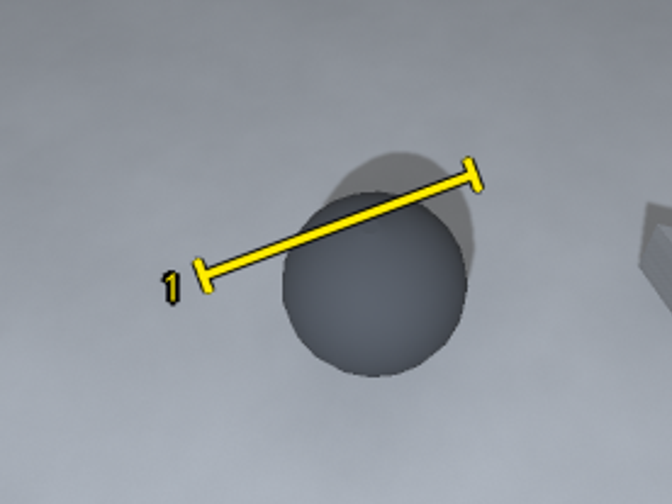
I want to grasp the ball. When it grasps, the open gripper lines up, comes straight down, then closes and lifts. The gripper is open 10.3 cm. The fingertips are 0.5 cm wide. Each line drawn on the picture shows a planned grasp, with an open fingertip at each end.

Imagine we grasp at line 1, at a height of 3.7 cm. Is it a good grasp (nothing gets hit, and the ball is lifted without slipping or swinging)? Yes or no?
No
